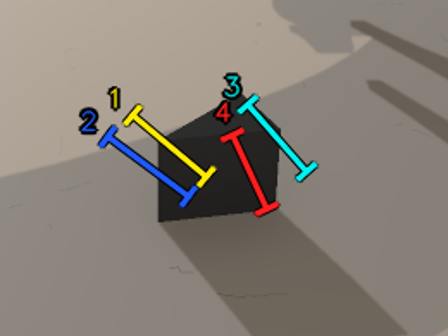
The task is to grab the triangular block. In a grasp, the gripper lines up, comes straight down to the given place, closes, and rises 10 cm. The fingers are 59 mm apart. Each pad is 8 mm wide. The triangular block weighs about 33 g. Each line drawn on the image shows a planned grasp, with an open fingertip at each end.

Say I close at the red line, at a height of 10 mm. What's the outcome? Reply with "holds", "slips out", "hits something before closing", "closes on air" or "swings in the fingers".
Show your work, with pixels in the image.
Open fingertips: (232, 135) and (266, 209)
Way in: clear.
The fingers overlap it by 34 mm from their tips.
Width at the pads: 31 mm
Once gripped, the pads press on it head-on.
Weight: about 33 g
Center of mass: (225, 161), 15 mm horizontally from the middle of where it's gripped
The pads can hold that.
Answer: holds
